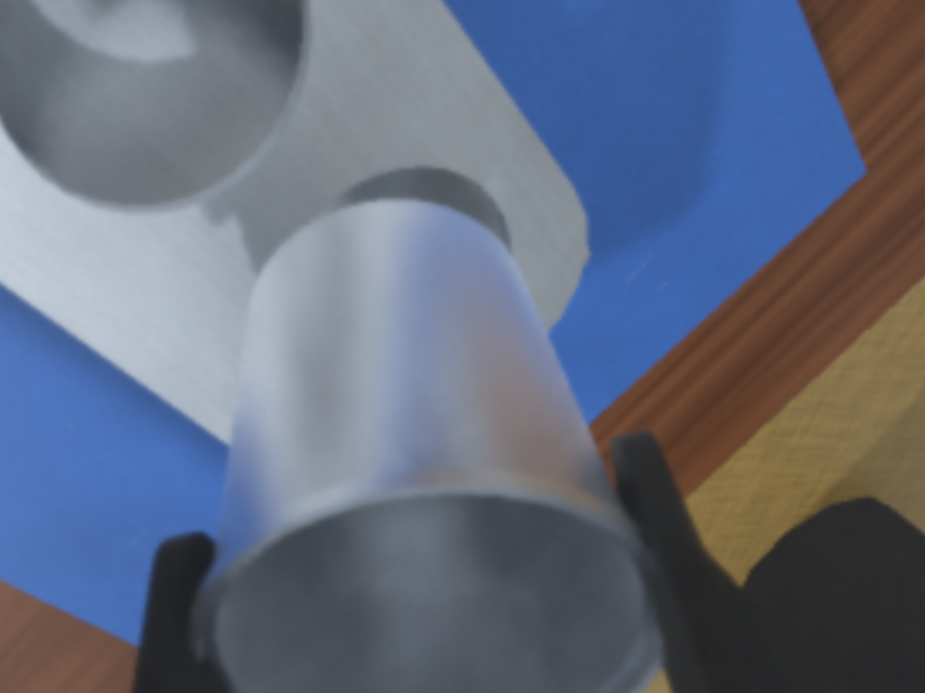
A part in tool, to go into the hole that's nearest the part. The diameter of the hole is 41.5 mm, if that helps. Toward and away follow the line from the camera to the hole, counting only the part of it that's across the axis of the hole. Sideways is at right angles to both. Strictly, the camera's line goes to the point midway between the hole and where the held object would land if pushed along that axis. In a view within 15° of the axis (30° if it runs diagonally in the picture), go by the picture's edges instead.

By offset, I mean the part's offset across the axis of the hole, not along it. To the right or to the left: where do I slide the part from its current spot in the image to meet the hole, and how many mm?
To the right, 3.5 mm
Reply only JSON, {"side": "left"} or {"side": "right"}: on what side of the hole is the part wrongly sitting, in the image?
{"side": "left"}
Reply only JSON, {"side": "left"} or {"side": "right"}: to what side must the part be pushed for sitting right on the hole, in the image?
{"side": "right"}
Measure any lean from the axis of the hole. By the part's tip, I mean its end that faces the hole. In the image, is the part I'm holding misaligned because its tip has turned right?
Yes
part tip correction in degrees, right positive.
-20
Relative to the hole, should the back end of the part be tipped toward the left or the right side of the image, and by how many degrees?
Toward the right side, 20 degrees
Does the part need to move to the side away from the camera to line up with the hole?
Yes
